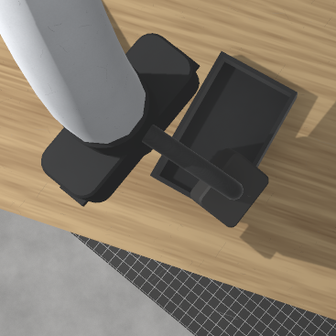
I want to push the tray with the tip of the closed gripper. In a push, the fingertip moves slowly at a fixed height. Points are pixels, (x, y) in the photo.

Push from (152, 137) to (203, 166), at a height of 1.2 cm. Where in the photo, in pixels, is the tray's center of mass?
(225, 136)

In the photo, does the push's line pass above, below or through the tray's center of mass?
Below it

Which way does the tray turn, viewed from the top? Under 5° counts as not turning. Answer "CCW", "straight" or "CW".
CCW
